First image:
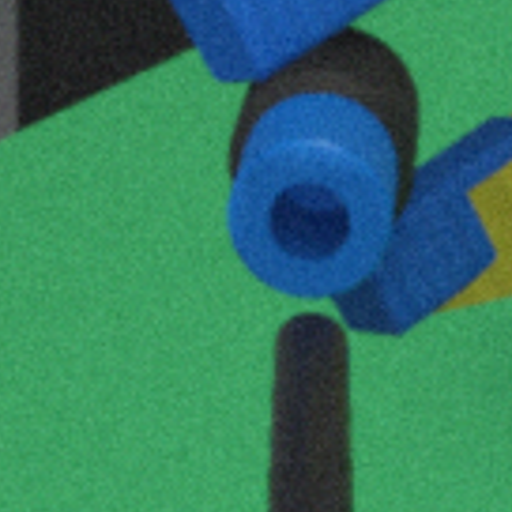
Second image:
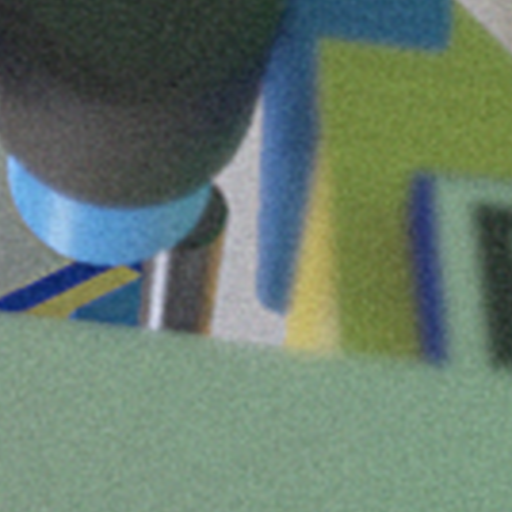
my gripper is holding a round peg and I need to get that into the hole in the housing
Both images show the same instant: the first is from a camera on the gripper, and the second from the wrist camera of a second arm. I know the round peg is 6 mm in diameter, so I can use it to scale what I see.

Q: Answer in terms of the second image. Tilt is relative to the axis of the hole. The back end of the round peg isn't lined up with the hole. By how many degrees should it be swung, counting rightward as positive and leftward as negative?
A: -2°
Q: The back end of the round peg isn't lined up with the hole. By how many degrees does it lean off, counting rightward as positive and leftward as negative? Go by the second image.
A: +2°
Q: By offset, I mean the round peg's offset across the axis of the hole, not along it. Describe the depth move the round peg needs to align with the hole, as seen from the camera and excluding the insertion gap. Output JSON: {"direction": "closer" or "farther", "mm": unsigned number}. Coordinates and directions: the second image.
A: {"direction": "closer", "mm": 2.3}
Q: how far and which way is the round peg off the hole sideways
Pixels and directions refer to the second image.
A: 5.8 mm right
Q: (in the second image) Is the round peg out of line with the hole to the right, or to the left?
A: right
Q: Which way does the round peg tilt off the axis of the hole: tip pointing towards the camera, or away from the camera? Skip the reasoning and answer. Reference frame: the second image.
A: Away
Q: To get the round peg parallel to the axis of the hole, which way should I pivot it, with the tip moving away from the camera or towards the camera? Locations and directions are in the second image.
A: Towards
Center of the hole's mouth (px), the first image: (309, 222)
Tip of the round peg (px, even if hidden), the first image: (311, 345)
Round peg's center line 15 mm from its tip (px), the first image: (311, 421)
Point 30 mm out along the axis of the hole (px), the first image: (280, 356)
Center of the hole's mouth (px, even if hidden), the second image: (111, 170)
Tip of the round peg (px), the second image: (188, 209)
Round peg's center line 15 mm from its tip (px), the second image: (180, 281)
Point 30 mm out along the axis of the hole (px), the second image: (94, 298)
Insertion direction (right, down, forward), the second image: [0.11, -0.43, -0.90]
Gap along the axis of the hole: 11.8 mm
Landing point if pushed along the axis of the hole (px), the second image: (201, 153)
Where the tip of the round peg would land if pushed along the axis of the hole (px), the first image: (321, 294)
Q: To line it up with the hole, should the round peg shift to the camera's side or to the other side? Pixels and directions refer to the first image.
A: the camera's side
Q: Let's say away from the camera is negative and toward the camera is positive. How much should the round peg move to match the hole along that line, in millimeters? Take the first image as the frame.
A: +5.9 mm
